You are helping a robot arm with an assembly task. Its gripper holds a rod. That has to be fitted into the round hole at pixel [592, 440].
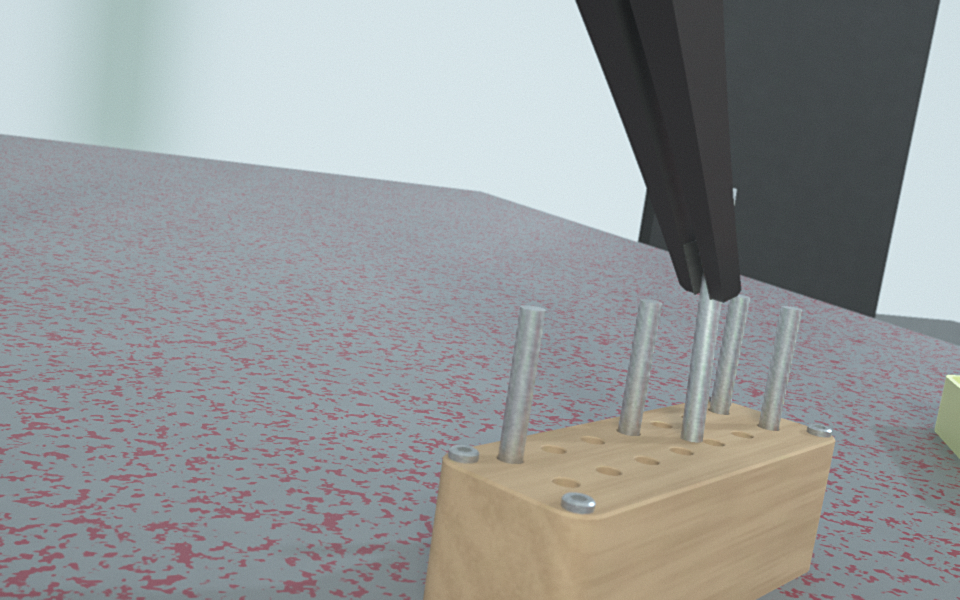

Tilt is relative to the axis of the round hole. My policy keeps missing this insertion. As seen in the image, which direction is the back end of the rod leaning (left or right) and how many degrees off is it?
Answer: Left, 2 degrees

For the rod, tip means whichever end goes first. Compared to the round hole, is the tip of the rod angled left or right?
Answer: Right.

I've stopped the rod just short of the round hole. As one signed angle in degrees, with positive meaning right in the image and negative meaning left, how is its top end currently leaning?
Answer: -2°

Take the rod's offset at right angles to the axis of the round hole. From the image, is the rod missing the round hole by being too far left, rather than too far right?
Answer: No

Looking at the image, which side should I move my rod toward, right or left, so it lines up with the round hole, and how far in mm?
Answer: Left, 25 mm

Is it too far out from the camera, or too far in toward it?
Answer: Too far out from the camera, 17 mm.

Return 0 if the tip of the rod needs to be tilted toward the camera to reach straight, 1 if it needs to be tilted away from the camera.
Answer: 1

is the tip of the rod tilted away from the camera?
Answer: no

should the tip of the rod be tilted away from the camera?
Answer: yes
